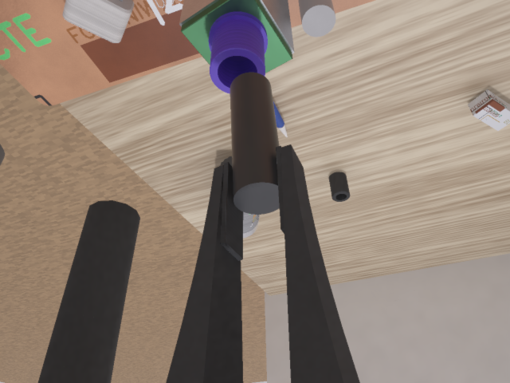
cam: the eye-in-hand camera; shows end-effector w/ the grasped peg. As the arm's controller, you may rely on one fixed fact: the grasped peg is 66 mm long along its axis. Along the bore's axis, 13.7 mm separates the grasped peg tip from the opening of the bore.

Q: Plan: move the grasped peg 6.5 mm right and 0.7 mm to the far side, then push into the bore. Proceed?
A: No. That move goes the wrong way. Tilt the grasped peg's rear end 3° left, pivoting on its tip. Move the grasped peg 6.5 mm left and 0.7 mm to the far side. Then push it straight in.

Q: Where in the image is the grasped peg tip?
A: (250, 90)

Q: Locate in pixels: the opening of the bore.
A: (237, 73)

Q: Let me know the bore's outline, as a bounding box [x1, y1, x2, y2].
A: [217, 55, 257, 89]

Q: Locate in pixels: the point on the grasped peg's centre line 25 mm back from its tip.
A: (253, 125)

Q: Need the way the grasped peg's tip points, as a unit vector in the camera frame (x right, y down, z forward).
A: [-0.06, -0.79, 0.62]

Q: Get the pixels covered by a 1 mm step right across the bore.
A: 2.0

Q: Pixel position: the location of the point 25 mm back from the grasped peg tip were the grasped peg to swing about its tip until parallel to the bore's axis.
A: (250, 126)

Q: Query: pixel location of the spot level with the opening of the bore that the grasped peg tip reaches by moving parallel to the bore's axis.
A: (250, 72)
